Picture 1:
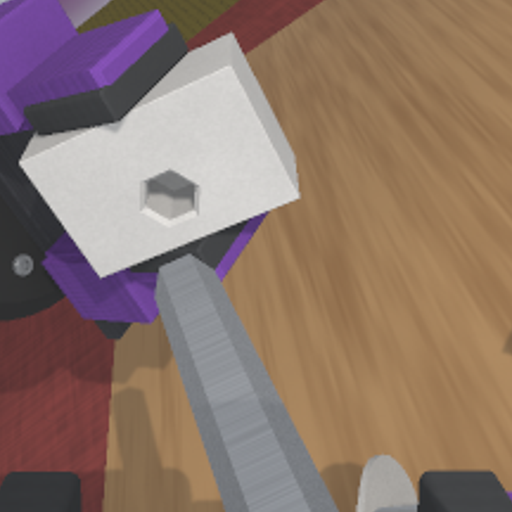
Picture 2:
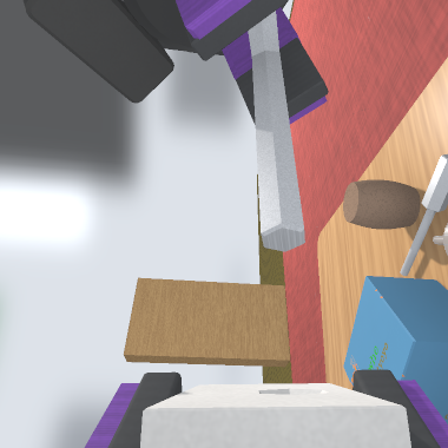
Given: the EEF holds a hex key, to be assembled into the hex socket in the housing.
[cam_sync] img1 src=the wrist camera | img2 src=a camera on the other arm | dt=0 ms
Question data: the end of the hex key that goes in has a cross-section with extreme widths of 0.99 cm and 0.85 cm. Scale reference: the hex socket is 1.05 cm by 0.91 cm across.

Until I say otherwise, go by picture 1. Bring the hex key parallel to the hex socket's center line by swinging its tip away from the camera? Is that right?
No

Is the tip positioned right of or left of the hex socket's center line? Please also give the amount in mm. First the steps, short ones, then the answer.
Tip at x=183, y=281, hex socket at x=169, y=199
Gap along the axis ≈ 27.5 mm
Pushed straight in, it lands at x=194, y=189
Its miss has a component of 23.1 px right
Scale that way ≈ 5.45 px/mm
Offset = 23.1 / 5.45 = 4.2 mm
Final answer: Right, 4.2 mm

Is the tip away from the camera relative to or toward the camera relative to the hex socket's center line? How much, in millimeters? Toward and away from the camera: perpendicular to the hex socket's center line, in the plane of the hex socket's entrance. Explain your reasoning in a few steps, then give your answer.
Picture 1: tip at x=183, y=281, hex socket at x=169, y=199
Picture 2: tip at x=283, y=240, hex socket at x=292, y=391
Let g be the gap along the axis, d the offset away from picture 1's camera, and s the offset to the right in picture 1
s ≈ 4.2 mm
In picture 1 it looks 11.9 mm out along the axis: 0.52 g + 0.85 d - 0.03 s = 11.9
In picture 2 it looks 27.8 mm out along the axis: 1.0 g - 0.04 d + 0.06 s = 27.8
Solving: g = 27.4 mm, d = -2.6 mm
Final answer: Toward, 2.6 mm

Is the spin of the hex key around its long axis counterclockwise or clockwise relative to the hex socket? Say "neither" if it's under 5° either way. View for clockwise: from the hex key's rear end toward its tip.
Clockwise

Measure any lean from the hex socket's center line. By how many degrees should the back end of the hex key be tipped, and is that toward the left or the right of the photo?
14°, toward the left.
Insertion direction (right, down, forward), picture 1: [0.04, -0.51, 0.86]
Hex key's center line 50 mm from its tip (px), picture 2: x=269, y=95
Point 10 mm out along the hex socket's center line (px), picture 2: x=289, y=328
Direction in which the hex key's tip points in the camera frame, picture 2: [0.02, 0.80, -0.60]
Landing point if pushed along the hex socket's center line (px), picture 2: x=290, y=389
